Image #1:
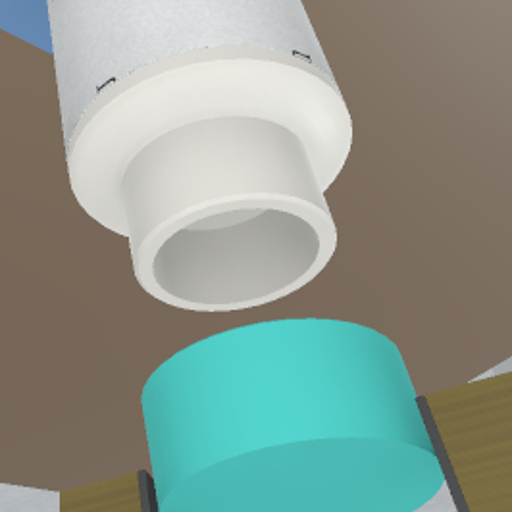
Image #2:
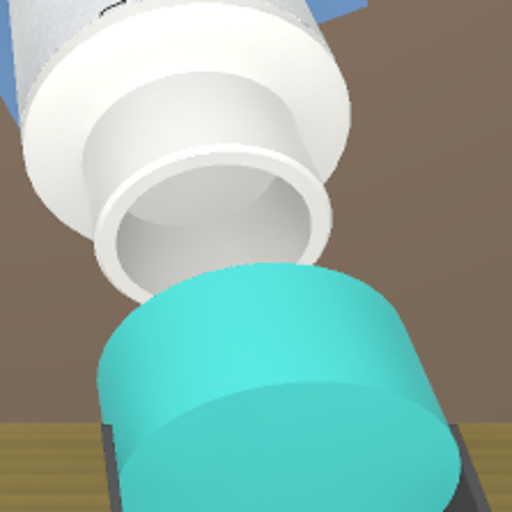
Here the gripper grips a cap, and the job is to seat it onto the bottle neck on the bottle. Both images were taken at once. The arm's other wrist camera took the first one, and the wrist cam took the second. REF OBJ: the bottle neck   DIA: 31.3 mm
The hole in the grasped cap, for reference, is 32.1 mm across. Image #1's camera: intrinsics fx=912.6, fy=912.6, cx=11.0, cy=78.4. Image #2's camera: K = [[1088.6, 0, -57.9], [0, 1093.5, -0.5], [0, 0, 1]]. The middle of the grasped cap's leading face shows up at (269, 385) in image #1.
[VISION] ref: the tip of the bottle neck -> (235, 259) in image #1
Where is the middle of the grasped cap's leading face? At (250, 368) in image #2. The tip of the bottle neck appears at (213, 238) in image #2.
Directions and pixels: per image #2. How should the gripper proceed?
It's lined up and straight, so guide it straight on.
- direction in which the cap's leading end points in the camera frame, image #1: [-0.05, -0.70, 0.71]
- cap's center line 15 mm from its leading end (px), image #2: (283, 488)
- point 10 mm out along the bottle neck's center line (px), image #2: (229, 296)
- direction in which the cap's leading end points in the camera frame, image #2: [0.00, -0.55, 0.84]
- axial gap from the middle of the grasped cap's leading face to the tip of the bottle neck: 21 mm
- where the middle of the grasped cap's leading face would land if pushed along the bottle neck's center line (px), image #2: (213, 238)
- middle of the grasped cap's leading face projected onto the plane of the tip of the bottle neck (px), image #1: (235, 259)
